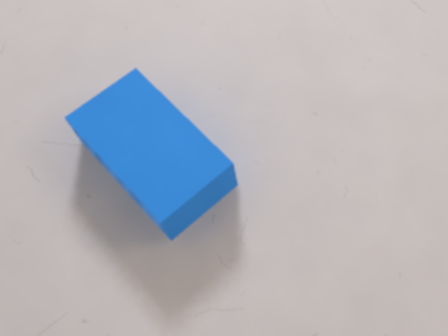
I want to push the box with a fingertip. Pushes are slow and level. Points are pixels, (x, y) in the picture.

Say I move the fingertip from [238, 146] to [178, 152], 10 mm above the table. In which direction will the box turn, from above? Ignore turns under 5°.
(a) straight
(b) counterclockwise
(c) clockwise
c
